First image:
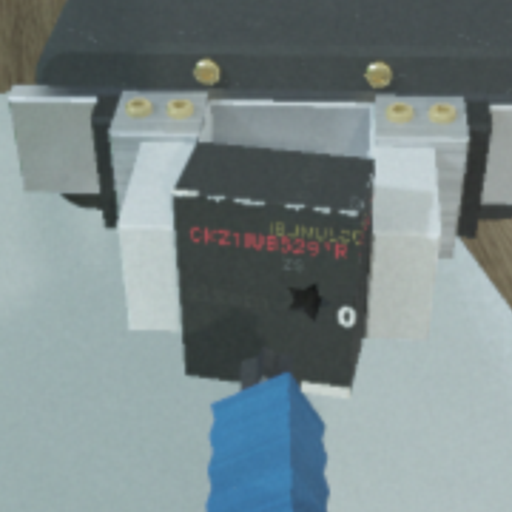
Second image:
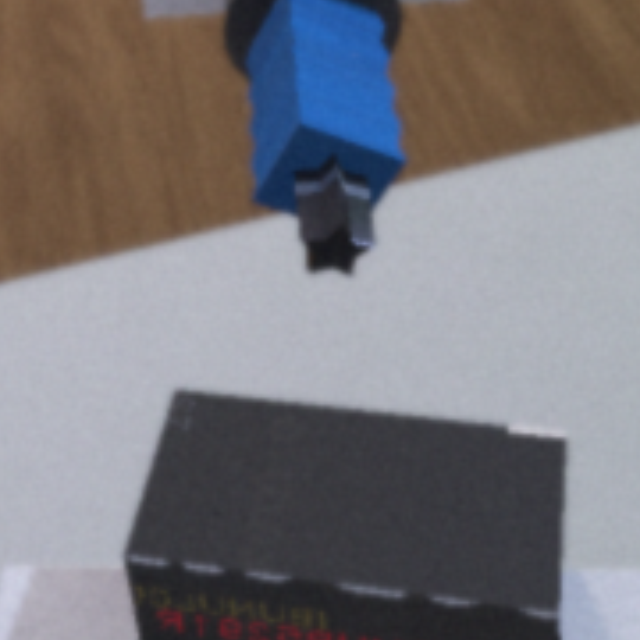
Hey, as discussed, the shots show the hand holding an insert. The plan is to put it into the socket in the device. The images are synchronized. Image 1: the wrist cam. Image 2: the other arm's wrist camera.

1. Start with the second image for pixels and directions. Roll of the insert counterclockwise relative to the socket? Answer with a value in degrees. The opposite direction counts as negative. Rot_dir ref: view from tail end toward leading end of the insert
+27.9

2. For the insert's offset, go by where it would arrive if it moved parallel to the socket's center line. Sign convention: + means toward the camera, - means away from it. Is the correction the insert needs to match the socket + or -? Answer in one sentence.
The correction is -.

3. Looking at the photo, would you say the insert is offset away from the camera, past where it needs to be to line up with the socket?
No

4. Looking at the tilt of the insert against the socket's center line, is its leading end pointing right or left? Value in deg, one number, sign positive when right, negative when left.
+12.3

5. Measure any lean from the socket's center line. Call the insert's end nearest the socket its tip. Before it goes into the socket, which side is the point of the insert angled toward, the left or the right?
It's angled toward the right.

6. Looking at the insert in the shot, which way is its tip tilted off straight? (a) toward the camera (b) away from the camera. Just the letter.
a
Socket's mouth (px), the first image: (307,301)
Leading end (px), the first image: (268,363)
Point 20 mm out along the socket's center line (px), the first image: (283,378)
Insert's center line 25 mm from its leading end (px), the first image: (269,490)
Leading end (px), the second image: (335,253)
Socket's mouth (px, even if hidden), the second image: (282,538)
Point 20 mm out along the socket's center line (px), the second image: (317,372)
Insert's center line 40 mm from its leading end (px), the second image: (312,24)
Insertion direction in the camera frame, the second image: [-0.19, 0.68, -0.70]
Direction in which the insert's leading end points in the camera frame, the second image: [0.02, 0.69, -0.72]
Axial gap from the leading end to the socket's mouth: 27.4 mm
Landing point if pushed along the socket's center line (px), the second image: (287,474)
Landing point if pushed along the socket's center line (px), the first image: (304,255)

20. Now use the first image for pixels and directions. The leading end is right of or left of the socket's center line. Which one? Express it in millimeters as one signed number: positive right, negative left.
-2.9
